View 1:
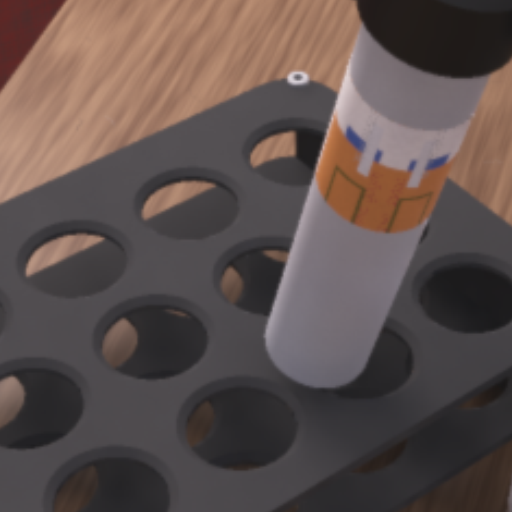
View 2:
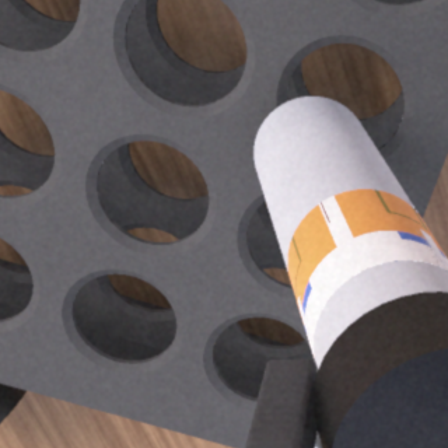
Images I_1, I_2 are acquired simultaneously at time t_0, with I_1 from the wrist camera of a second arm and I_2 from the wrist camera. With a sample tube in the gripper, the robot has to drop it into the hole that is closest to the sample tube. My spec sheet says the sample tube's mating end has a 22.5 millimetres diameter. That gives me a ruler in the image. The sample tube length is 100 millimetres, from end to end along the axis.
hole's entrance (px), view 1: [360, 355]
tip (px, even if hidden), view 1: [315, 347]
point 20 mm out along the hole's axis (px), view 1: [363, 285]
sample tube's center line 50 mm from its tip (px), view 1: [377, 182]
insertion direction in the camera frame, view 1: [-0.01, 0.59, 0.81]
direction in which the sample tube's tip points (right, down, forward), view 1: [-0.23, 0.46, 0.86]
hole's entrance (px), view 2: [345, 105]
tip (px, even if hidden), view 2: [310, 151]
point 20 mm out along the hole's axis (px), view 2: [336, 139]
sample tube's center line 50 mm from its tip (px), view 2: [361, 259]
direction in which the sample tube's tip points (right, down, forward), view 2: [-0.25, -0.50, 0.83]
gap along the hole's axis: 5 mm
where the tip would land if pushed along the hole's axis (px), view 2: [313, 142]
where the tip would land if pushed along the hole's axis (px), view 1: [315, 364]
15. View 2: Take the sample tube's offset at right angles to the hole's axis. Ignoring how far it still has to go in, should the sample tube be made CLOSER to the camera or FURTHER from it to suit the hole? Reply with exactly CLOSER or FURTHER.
CLOSER
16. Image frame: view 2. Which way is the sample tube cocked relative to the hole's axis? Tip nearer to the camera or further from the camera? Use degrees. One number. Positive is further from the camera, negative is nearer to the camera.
5
